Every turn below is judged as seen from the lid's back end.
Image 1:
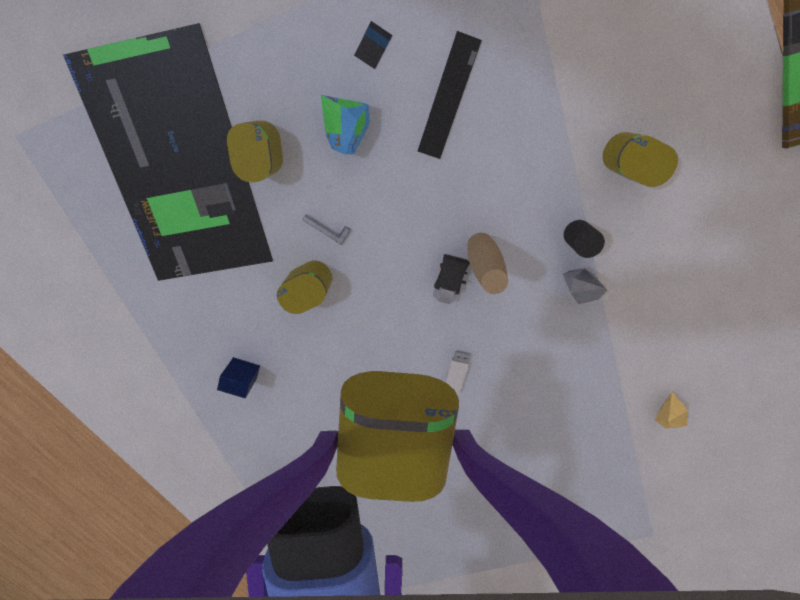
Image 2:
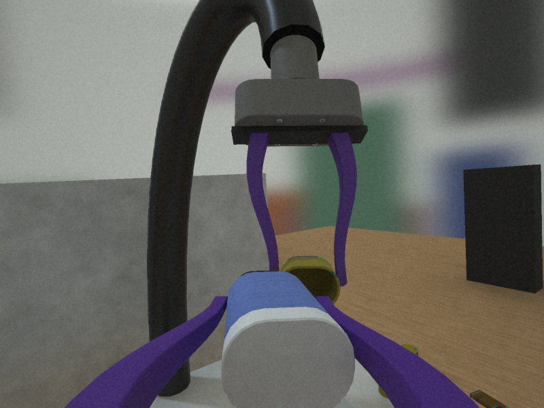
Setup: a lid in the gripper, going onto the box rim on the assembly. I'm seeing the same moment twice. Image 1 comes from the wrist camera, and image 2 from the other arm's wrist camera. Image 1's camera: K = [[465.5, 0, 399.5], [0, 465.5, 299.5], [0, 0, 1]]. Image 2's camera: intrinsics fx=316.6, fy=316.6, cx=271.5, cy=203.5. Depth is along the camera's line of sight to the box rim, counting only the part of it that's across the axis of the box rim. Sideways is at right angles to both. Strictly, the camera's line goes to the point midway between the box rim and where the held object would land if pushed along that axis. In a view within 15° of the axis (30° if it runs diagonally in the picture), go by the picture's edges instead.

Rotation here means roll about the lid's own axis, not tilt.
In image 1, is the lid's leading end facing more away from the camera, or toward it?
away
